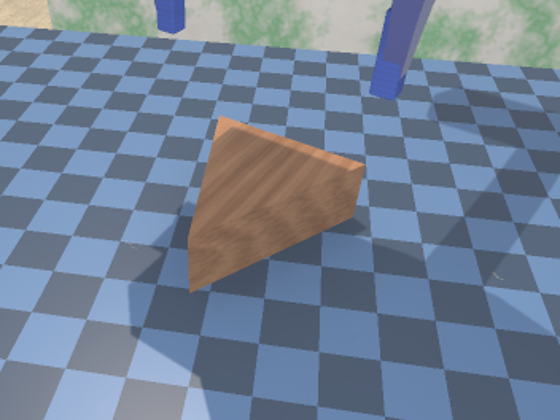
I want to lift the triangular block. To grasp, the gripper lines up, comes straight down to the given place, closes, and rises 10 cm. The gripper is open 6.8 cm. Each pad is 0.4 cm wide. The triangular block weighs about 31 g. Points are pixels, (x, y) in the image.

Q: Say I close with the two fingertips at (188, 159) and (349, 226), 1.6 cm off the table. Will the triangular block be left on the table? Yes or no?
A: No
